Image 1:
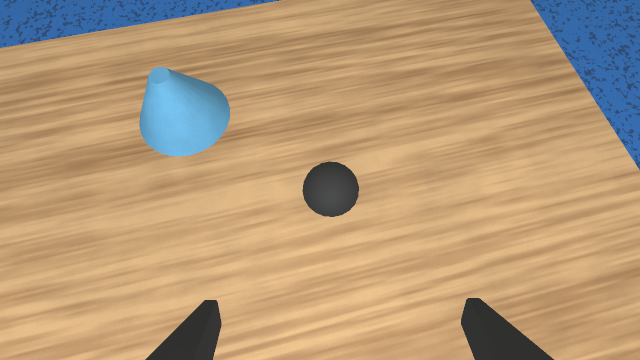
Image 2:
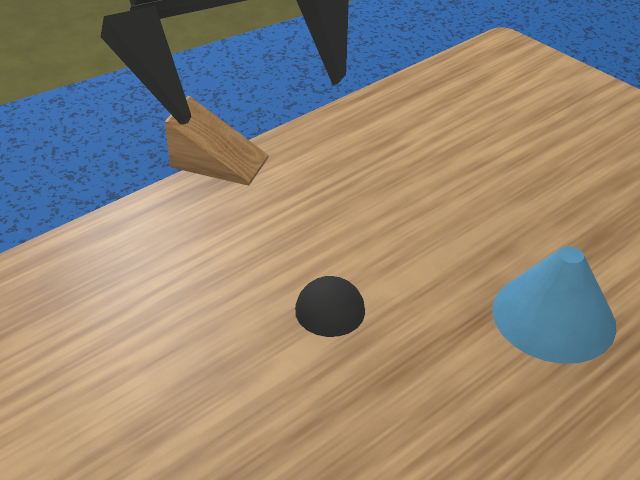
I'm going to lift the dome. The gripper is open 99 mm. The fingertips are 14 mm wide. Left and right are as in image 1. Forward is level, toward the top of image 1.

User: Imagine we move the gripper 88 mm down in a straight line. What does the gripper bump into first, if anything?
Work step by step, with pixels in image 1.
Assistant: Path of the gripper's tip: (341, 310) to (332, 315)
Height above the table: 101 mm to 13 mm
Nothing is in the way.
Answer: Nothing
